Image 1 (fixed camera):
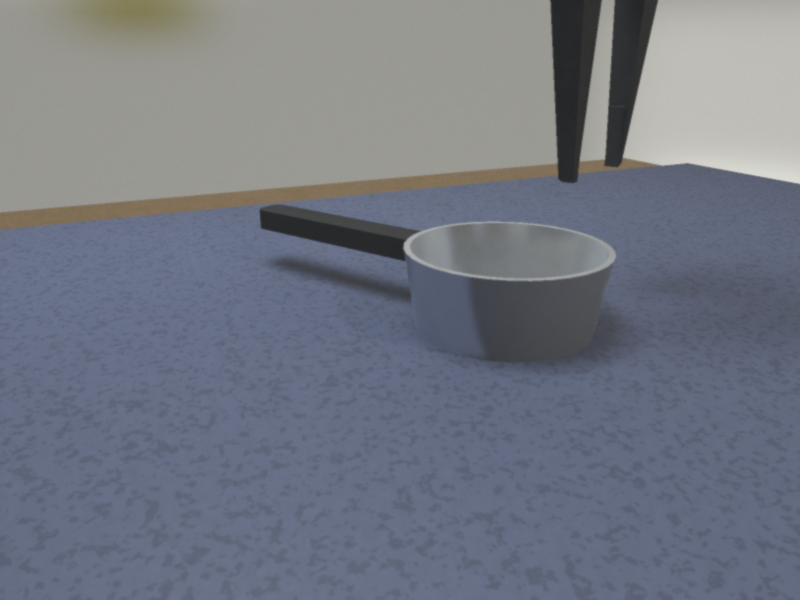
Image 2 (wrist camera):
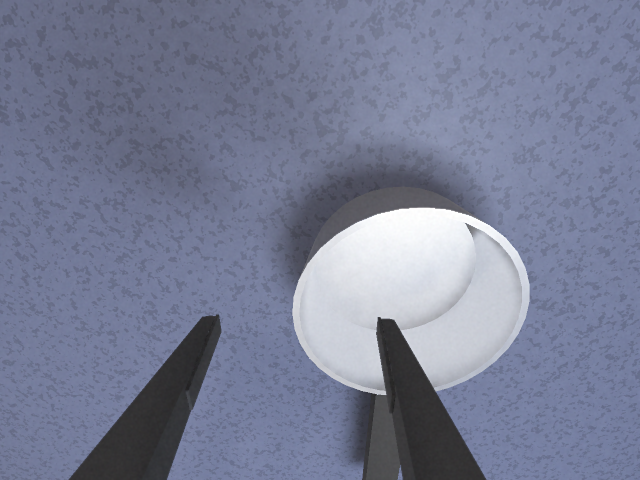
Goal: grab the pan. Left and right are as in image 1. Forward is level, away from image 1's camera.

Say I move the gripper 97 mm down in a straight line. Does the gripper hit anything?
Yes.
